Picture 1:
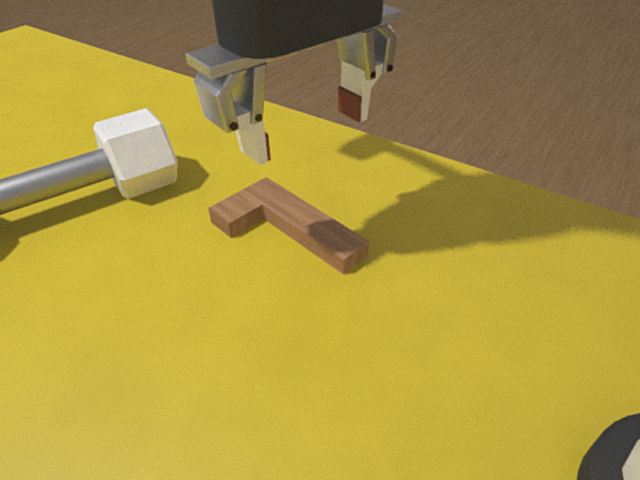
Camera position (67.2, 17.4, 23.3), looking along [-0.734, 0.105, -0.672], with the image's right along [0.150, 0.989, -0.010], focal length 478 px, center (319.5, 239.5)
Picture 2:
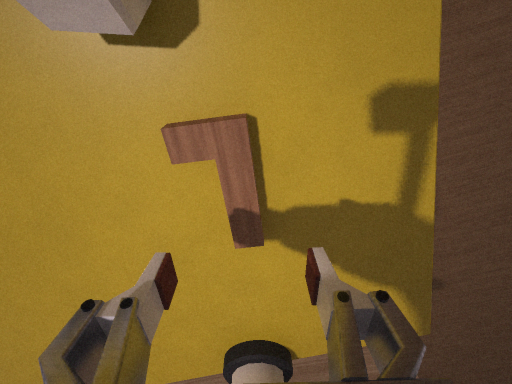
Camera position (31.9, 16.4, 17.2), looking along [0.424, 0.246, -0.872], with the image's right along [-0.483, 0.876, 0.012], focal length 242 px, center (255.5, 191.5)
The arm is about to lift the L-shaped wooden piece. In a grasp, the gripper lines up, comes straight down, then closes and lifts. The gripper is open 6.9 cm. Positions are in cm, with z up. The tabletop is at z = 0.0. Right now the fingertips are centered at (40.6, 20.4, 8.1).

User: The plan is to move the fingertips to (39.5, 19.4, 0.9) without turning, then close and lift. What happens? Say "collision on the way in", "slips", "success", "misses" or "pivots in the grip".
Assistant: success

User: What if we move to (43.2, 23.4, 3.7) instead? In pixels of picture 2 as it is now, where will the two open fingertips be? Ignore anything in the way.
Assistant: (216, 258) and (307, 255)

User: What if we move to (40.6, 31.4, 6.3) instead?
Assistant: (331, 301) and (430, 297)

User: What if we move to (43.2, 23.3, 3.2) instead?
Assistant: (217, 252) and (306, 249)

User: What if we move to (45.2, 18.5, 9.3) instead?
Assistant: (105, 324) and (232, 320)

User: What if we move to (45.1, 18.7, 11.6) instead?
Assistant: (84, 375) and (234, 371)

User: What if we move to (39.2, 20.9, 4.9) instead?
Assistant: (204, 216) and (315, 212)

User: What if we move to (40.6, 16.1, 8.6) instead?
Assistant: (81, 243) and (230, 239)

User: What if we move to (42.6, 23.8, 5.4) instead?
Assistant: (221, 272) and (321, 269)
